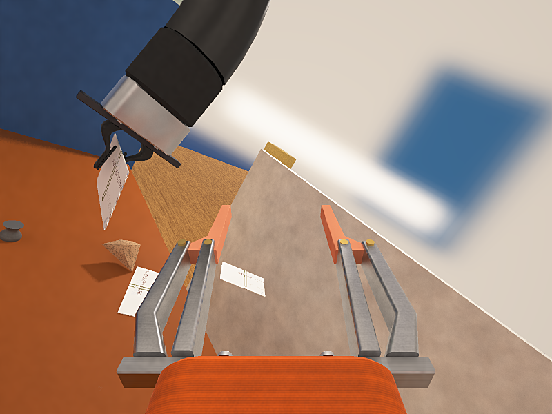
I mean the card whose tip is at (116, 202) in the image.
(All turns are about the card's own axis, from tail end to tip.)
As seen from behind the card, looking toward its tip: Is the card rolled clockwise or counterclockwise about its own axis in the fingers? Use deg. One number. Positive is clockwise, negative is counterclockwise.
16
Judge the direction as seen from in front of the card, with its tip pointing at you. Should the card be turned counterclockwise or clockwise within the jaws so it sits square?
clockwise
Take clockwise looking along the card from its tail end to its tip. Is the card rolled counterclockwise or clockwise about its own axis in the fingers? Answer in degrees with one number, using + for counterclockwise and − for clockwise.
-16
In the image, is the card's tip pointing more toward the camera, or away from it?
toward
